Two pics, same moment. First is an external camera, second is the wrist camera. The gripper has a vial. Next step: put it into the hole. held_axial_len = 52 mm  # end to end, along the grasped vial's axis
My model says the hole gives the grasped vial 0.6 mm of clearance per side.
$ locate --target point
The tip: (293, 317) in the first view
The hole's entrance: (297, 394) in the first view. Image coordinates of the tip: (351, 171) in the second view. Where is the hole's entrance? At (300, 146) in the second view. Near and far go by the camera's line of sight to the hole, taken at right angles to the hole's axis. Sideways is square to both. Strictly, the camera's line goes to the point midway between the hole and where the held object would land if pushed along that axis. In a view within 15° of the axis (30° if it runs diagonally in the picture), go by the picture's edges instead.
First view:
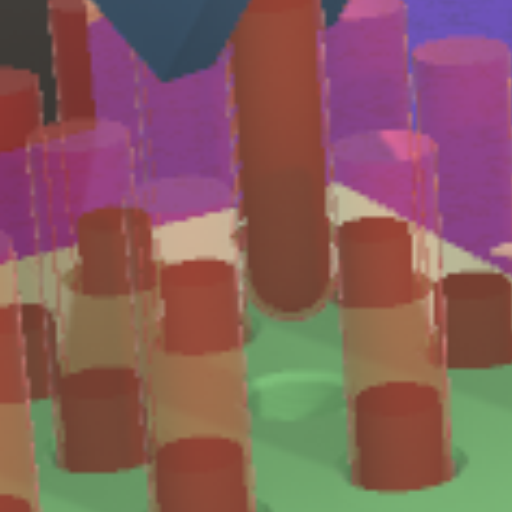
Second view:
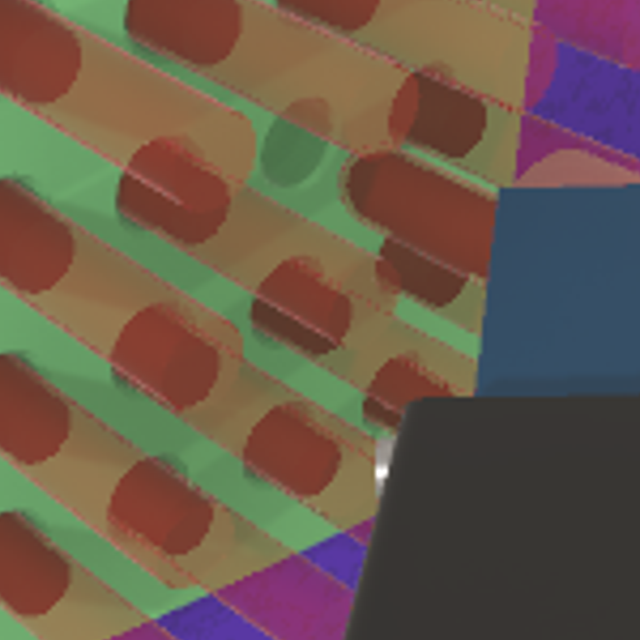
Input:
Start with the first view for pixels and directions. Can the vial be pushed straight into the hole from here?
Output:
Yes. It's lined up and straight, so push it straight in.
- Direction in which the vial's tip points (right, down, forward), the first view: [0.04, 0.94, 0.34]
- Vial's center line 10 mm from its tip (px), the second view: (421, 206)
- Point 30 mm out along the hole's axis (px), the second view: (515, 253)
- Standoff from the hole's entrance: 8 mm
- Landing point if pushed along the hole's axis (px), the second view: (301, 145)
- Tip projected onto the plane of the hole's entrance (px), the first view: (298, 394)
